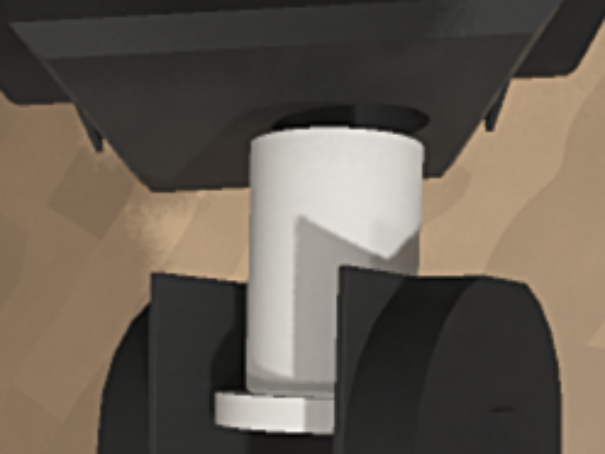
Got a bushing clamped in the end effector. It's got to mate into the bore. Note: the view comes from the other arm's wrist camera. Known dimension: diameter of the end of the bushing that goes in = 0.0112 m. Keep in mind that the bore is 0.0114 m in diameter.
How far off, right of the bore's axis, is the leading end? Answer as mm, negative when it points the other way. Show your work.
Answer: Leading end at [336, 147], bore at [349, 126]
Gap along the axis ≈ 2.9 mm
Pushed straight in, it lands at [334, 102]
Its miss has a component of 13.7 px left
Scale that way ≈ 14.76 px/mm
Offset = 13.7 / 14.76 = 0.9 mm
Answer: -0.9
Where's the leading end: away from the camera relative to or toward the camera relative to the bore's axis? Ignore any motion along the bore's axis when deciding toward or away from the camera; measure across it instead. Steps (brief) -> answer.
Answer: Leading end at [336, 147], bore at [349, 126]
Gap along the axis ≈ 2.9 mm
Pushed straight in, it lands at [334, 102]
Its miss has a component of 24.8 px toward the camera
Scale that way ≈ 3.89 px/mm
Offset = 24.8 / 3.89 = 6.4 mm
Answer: Toward
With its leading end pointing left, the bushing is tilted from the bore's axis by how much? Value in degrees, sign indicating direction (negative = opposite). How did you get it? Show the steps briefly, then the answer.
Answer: Leading end at [336, 147]
10 mm back along its center line: [332, 303]
If it were straight, that would be at [344, 302]
The difference has a component of 11.8 px left
At about 15.25 px/mm, that's 11.8 / 15.25 = 0.8 mm
Its back end leans asin(0.8 / 10) = 5° that way, so its leading end points right
Answer: -5
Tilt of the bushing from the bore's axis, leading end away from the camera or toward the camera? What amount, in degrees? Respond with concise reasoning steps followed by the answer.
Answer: Leading end at [336, 147]
10 mm back along its center line: [332, 303]
If it were straight, that would be at [344, 302]
The difference has a component of 0.3 px away from the camera
At about 1.21 px/mm, that's 0.3 / 1.21 = 0.2 mm
Its back end leans asin(0.2 / 10) = 1° that way, so its leading end points toward the camera
Answer: Toward, 1°
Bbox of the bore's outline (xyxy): [269, 103, 430, 145]
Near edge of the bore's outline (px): [348, 104]
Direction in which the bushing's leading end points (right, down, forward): [0.02, -1.00, -0.09]
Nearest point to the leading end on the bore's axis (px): [351, 167]
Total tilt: 5°
